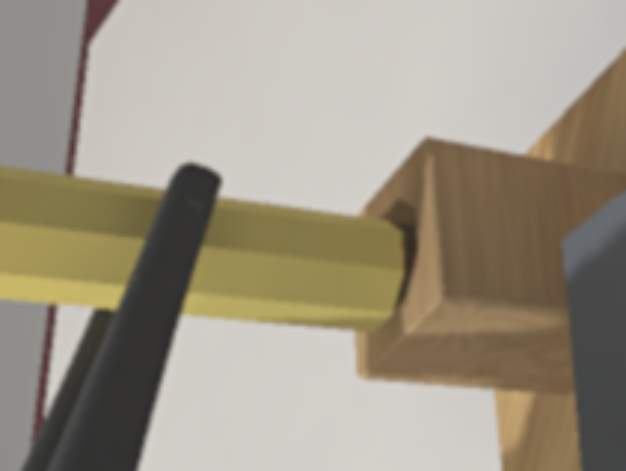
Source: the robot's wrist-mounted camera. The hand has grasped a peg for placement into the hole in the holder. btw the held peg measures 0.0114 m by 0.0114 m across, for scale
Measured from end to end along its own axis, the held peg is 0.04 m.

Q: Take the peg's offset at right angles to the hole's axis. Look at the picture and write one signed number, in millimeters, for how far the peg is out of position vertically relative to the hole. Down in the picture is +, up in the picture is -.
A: +2.1 mm
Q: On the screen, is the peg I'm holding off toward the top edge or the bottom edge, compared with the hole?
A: bottom
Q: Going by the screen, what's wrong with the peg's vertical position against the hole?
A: It's low
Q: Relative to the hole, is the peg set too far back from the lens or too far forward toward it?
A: Too far forward toward the lens, 1.3 mm.
